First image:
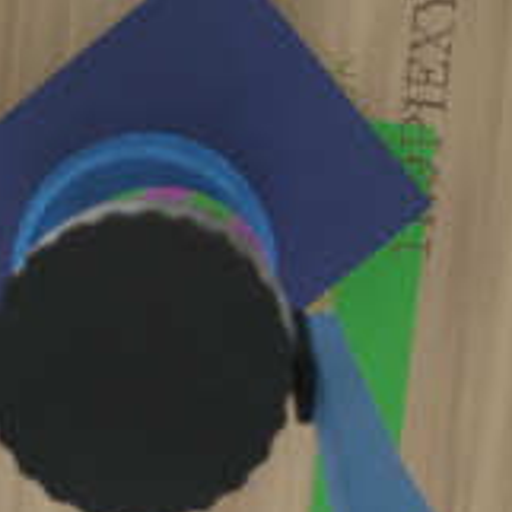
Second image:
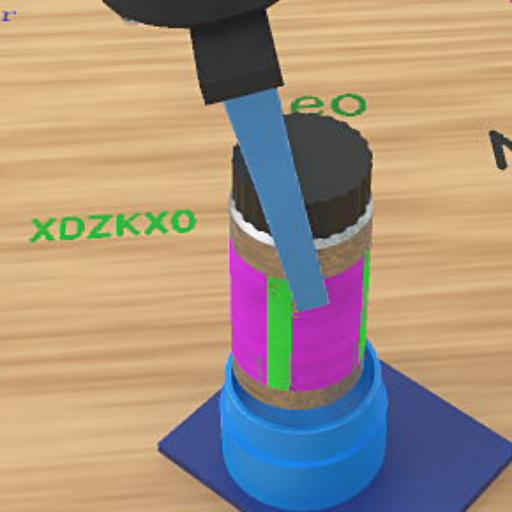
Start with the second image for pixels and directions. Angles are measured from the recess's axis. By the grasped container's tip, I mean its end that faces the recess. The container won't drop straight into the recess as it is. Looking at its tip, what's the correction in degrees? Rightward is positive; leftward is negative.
+2°
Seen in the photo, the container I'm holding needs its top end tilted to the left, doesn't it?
Yes
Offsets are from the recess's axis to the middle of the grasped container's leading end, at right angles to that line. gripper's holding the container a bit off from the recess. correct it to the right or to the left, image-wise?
to the right
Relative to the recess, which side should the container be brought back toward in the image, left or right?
Right
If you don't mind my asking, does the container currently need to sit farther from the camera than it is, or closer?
farther
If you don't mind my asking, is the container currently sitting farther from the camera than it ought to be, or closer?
closer
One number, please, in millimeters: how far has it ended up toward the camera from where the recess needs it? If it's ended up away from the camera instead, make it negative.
+4.3 mm
